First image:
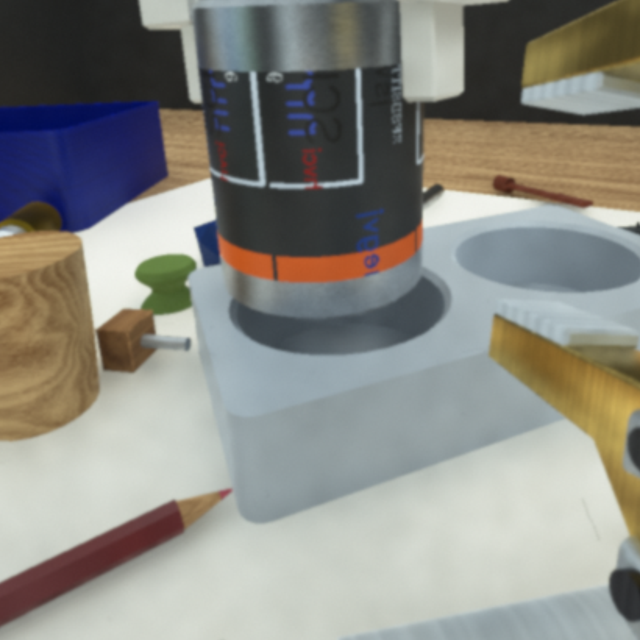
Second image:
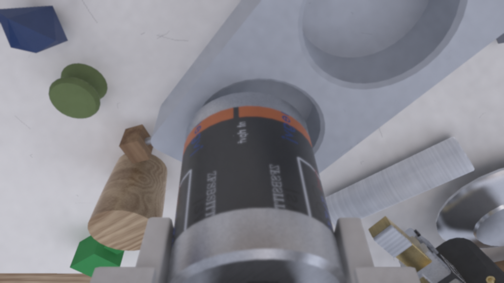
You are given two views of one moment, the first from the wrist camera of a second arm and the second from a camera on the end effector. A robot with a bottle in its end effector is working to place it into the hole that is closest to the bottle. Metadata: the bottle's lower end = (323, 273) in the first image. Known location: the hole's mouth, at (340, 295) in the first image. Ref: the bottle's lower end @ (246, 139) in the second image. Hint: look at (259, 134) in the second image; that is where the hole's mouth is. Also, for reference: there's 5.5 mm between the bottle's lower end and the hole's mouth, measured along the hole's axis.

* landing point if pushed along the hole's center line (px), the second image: (246, 132)
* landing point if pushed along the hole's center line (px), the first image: (325, 289)
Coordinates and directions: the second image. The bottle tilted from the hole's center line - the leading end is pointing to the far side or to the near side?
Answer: near side
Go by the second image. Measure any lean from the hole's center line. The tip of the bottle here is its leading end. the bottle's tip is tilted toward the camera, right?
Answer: yes
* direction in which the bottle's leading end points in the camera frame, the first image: [0.03, 0.95, 0.32]
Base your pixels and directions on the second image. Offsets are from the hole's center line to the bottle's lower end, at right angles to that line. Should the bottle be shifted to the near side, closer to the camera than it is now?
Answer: No
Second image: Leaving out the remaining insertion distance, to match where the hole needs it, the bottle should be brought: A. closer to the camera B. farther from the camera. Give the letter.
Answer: B
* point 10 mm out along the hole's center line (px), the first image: (338, 264)
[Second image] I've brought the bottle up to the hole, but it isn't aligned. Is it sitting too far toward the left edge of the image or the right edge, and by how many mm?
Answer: The left edge, 6.6 mm
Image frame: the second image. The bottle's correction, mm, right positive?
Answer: 6.6 mm
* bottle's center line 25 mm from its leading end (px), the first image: (319, 196)
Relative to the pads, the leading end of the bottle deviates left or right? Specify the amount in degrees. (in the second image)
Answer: 3° left
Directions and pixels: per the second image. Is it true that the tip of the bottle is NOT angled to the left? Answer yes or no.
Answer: no
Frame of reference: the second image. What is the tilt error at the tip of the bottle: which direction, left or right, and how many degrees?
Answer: Left, 2°
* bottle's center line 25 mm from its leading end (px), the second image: (249, 177)
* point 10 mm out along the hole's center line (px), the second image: (260, 147)
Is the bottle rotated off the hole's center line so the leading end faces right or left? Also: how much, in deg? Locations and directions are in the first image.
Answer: 1° left
